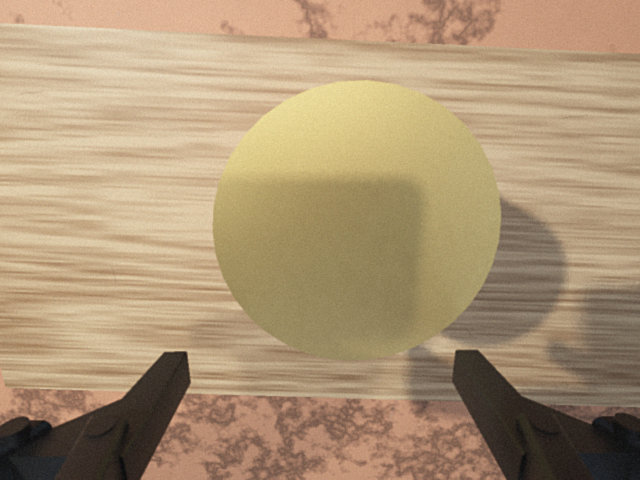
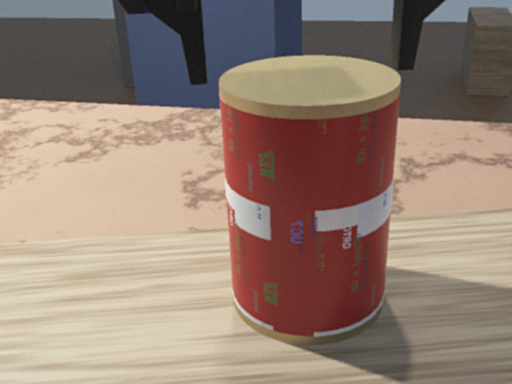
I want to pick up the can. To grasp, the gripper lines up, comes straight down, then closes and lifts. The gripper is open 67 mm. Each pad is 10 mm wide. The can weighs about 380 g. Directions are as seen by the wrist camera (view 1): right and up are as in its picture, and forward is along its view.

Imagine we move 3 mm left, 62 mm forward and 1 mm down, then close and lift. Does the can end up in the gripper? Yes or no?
No

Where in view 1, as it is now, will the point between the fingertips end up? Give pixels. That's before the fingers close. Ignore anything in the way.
(313, 317)

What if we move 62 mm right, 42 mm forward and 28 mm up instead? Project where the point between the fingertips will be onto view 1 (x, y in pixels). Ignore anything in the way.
(487, 250)

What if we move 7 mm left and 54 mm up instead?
(295, 155)

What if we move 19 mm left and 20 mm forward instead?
(258, 344)

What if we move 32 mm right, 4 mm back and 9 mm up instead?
(452, 335)
